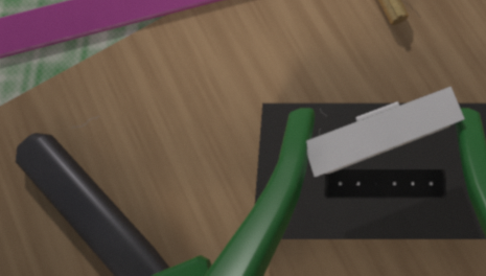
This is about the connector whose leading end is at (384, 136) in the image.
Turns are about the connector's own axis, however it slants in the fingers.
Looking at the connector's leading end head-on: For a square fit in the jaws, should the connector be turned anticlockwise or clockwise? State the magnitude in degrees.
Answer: anticlockwise, 20°
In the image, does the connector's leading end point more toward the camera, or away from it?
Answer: away
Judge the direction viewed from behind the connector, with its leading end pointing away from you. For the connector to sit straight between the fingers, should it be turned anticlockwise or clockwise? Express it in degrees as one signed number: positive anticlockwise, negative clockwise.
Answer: -20
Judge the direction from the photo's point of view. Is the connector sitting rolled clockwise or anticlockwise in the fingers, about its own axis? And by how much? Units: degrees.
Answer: anticlockwise, 20°
